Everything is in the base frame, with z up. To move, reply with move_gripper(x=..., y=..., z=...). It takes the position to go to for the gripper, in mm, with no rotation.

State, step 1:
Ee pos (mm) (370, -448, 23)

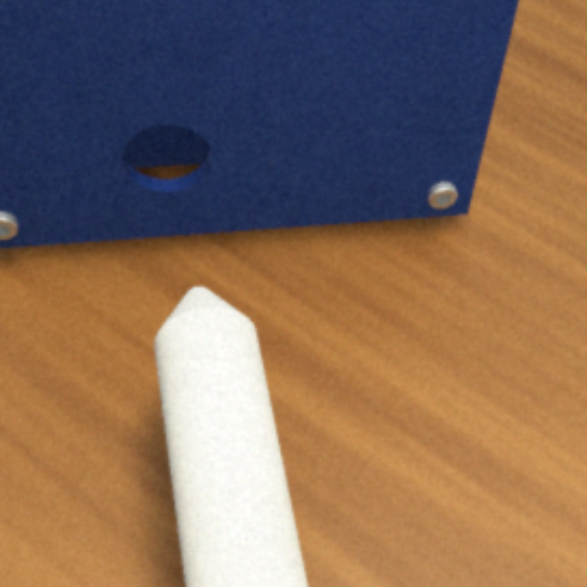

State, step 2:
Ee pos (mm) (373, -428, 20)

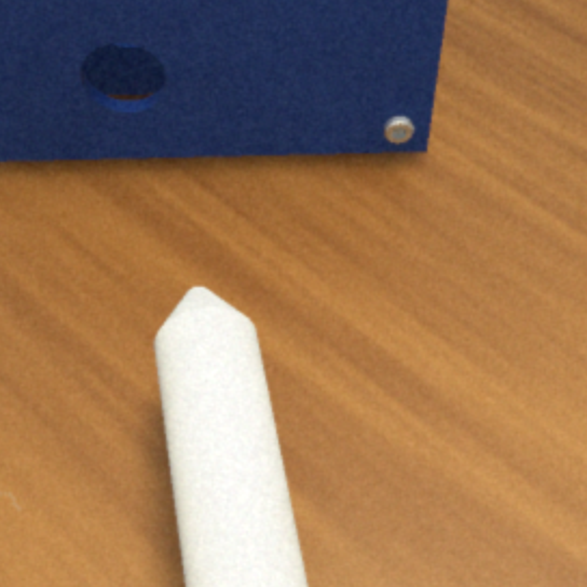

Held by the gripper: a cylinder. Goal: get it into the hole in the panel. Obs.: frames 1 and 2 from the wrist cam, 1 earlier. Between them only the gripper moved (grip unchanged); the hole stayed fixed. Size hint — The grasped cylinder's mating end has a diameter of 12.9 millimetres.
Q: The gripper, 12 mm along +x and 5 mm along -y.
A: move_gripper(x=385, y=-433, z=20)
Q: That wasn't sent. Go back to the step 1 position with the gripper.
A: move_gripper(x=370, y=-448, z=23)
